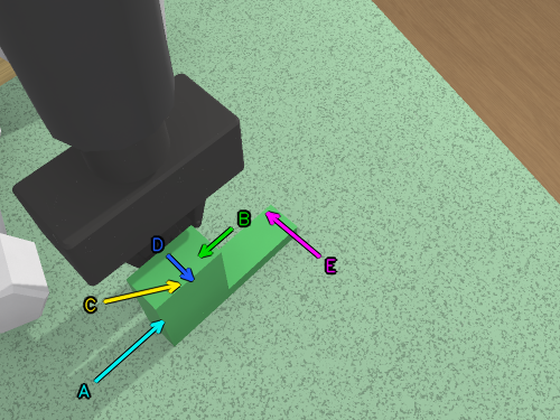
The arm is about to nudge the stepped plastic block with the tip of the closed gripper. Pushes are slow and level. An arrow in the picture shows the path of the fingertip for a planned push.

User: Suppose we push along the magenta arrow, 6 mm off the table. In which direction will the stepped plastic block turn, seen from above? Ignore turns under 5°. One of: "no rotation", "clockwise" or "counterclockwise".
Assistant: counterclockwise
